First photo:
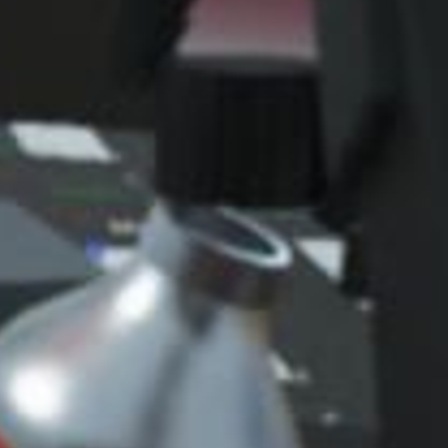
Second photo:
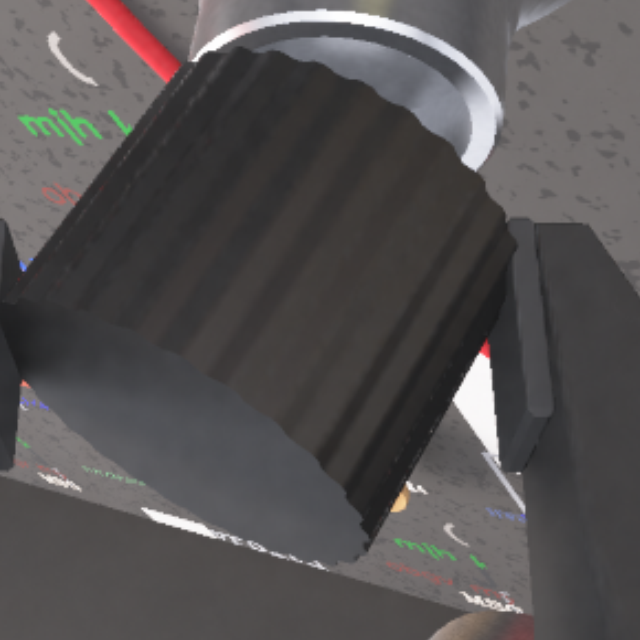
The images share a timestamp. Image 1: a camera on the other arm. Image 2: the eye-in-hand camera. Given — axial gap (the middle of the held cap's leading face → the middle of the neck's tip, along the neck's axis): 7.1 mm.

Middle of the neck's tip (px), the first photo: (224, 228)
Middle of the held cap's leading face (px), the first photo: (241, 194)
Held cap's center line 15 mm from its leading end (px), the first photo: (243, 110)
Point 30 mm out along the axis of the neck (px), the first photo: (289, 76)
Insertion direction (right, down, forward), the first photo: [-0.36, 0.92, 0.17]
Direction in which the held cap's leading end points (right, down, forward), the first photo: [-0.01, 1.00, 0.04]
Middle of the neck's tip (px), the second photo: (339, 122)
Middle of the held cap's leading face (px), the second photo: (333, 196)
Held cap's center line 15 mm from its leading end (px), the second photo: (235, 345)
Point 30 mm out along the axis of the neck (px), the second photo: (287, 469)
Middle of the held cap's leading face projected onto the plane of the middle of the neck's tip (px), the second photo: (344, 122)
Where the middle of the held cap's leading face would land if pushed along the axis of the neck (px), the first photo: (226, 229)
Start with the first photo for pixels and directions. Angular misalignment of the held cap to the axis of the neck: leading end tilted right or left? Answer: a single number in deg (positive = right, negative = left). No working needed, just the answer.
21
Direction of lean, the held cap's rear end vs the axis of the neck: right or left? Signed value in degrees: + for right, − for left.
-21
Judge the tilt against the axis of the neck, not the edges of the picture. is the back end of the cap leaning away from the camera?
yes
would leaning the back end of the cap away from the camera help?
no
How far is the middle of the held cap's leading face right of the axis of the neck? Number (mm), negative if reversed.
0
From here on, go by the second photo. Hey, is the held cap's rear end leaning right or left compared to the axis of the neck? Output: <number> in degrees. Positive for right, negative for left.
-22
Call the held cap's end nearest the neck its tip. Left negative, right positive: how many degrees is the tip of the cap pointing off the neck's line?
22°
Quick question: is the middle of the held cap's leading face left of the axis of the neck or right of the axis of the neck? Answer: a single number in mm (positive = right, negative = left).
0
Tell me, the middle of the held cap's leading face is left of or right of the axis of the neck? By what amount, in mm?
0 mm
